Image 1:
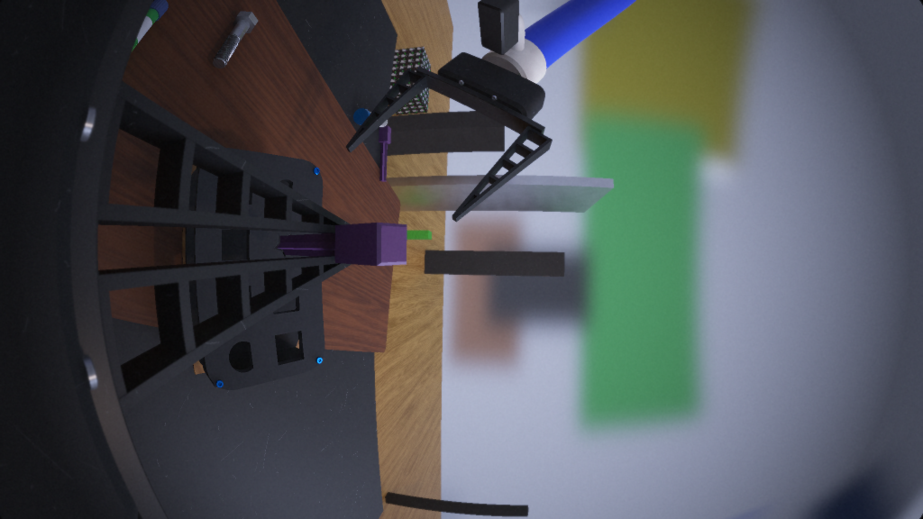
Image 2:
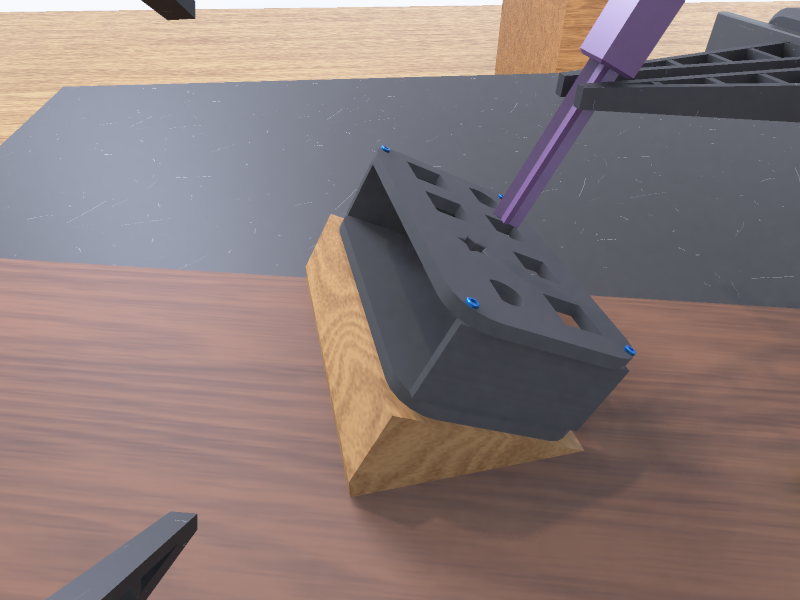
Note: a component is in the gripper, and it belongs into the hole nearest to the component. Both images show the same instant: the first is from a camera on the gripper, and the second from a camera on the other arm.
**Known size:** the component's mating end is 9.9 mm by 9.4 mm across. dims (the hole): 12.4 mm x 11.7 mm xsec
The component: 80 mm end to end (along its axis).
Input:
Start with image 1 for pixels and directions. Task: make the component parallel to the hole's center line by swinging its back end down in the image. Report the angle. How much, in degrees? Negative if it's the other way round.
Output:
0
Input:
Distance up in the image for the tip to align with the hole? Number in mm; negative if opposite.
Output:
0
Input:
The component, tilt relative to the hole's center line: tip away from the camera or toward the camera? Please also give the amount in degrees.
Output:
0°
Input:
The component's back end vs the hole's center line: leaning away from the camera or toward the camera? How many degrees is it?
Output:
0°
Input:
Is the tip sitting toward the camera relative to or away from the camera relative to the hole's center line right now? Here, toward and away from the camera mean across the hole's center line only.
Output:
toward
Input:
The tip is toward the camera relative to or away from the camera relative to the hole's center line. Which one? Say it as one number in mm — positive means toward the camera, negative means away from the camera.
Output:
+6
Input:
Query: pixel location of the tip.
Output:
[285, 244]
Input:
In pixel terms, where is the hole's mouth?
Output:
[284, 244]
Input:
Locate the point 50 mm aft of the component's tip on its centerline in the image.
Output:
[340, 244]
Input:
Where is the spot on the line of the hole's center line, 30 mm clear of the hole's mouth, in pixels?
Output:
[311, 244]
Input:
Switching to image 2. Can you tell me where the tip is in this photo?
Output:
[505, 220]
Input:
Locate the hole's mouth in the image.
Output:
[474, 245]
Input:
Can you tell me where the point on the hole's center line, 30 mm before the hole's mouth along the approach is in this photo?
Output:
[521, 169]
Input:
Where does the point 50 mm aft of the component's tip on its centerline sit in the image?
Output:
[593, 82]
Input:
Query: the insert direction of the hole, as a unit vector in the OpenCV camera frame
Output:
[-0.45, 0.77, 0.45]
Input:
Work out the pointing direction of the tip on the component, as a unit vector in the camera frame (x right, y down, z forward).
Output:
[-0.45, 0.77, 0.45]
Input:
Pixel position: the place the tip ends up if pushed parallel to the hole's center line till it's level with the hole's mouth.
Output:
[486, 249]
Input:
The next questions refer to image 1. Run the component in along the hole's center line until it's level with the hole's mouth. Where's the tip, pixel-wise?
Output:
[275, 244]
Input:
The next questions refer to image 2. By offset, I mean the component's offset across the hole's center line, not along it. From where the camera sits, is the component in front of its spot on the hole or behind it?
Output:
behind
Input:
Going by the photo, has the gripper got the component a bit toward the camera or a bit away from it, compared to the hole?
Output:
A bit away from the camera, 3 mm.
